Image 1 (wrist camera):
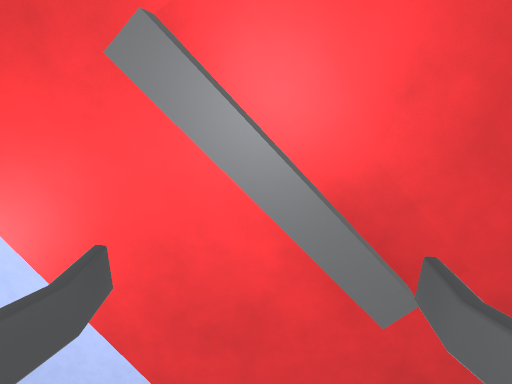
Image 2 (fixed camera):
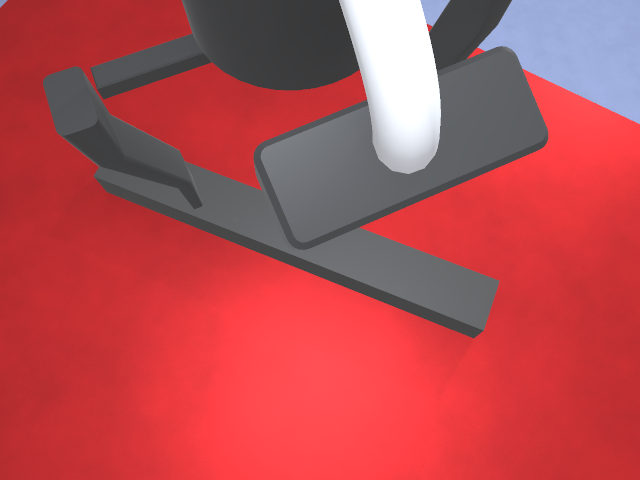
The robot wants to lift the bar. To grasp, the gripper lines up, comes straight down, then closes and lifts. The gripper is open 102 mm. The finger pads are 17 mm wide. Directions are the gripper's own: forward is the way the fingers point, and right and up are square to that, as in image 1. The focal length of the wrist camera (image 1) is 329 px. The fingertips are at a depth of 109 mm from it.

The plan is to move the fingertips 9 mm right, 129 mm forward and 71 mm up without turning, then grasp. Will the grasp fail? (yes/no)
yes
